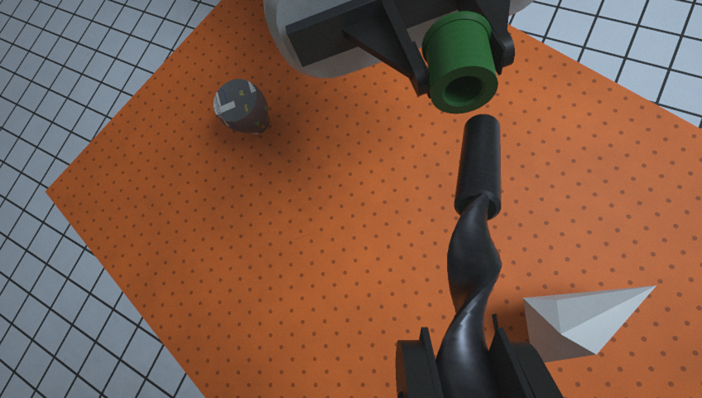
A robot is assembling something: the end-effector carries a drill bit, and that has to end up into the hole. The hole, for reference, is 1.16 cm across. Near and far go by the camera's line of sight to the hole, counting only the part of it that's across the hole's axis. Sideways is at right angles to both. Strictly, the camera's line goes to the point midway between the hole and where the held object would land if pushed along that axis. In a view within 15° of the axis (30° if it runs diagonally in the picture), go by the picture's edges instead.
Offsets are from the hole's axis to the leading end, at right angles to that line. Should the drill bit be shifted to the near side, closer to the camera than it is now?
Yes
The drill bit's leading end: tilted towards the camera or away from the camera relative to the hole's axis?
Away
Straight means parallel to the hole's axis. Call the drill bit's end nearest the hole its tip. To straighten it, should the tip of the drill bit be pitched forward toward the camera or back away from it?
The tip should be pitched forward toward the camera.
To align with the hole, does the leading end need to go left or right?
Left
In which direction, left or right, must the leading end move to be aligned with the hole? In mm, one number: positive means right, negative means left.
-3.5
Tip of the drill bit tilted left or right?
Right
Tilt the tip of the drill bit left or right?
Left
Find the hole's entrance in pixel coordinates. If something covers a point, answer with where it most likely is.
[463, 91]
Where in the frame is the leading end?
[481, 127]
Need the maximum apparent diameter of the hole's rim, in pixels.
38 px
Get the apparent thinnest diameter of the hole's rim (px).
25 px
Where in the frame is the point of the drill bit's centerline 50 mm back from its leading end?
[474, 252]
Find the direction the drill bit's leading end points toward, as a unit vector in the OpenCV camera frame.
[0.31, -0.65, 0.69]
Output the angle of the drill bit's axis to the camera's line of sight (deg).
30°
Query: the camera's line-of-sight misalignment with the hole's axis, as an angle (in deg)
47°
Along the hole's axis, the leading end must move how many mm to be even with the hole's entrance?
14.0 mm
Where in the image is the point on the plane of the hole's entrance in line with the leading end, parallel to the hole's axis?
[475, 93]
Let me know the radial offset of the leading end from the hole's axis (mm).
4.2 mm
